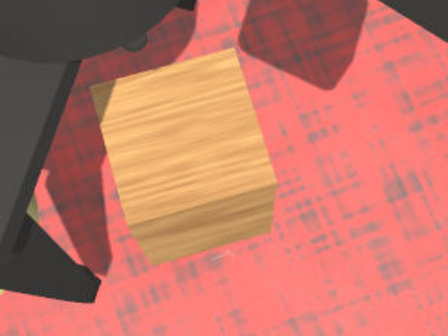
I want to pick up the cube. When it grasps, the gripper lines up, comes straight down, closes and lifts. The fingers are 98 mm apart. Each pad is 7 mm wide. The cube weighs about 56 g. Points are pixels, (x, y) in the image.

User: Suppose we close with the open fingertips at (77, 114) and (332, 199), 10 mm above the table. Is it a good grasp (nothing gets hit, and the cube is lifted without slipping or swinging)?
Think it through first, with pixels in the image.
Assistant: Way in: clear.
The fingers overlap it by 35 mm from their tips.
They meet a corner or a slope.
That's too steep for friction to hold.
Answer: No.
